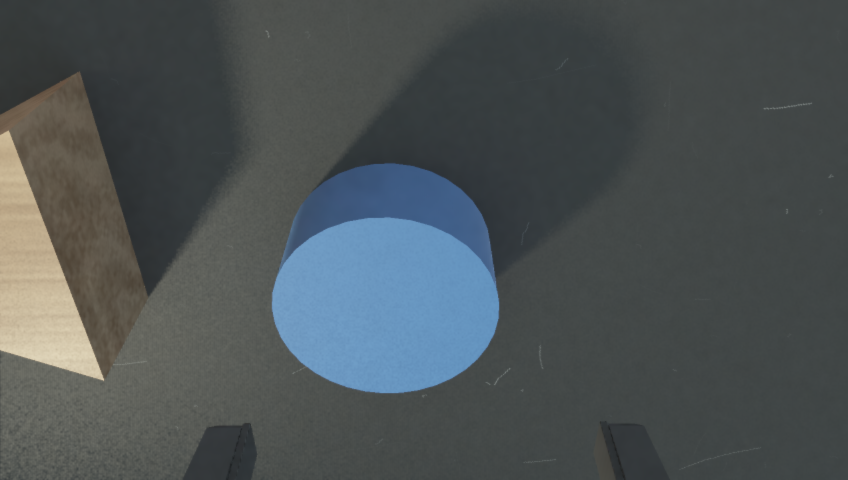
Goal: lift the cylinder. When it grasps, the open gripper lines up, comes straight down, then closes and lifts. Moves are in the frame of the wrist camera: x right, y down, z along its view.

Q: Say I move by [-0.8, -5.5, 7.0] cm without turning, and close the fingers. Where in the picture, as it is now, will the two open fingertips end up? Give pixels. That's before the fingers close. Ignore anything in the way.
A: [287, 163] and [501, 161]

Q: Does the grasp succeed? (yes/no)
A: no

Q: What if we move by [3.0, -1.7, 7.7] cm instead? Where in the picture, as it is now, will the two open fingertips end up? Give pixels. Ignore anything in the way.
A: [425, 299] and [631, 298]

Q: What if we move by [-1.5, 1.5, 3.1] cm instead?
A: [222, 463] and [492, 462]
